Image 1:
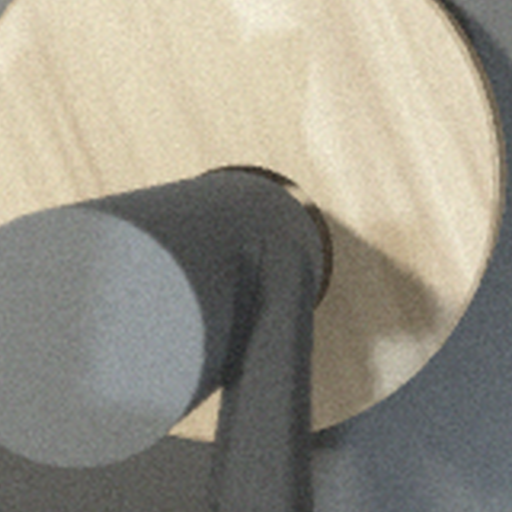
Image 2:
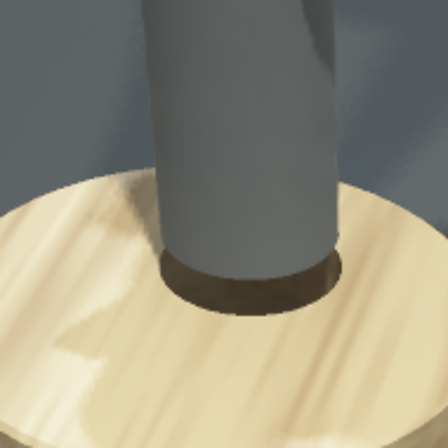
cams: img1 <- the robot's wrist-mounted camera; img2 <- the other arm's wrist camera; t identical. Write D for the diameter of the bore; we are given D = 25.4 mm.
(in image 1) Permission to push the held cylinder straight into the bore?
Yes. It's lined up and straight, so slide it straight in.
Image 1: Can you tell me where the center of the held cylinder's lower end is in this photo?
[233, 260]
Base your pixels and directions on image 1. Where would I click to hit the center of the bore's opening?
[242, 255]
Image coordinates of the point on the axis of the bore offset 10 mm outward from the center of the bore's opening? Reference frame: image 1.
[225, 263]
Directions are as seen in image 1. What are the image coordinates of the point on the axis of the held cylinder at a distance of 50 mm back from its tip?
[121, 315]
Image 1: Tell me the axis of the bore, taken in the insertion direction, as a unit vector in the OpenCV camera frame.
[0.01, -0.13, 0.99]
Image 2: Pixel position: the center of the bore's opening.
[251, 264]
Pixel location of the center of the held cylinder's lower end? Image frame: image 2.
[250, 231]
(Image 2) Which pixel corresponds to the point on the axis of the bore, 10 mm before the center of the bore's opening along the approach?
[248, 202]
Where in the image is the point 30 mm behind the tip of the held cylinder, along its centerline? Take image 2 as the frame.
[239, 27]
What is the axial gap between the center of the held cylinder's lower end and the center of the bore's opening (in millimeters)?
5 mm
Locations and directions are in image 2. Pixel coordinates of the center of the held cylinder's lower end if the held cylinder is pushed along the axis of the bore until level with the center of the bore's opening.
[251, 264]
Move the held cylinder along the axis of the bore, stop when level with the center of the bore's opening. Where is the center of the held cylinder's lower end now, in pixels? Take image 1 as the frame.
[242, 256]
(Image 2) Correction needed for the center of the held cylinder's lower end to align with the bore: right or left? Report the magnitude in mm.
0 mm
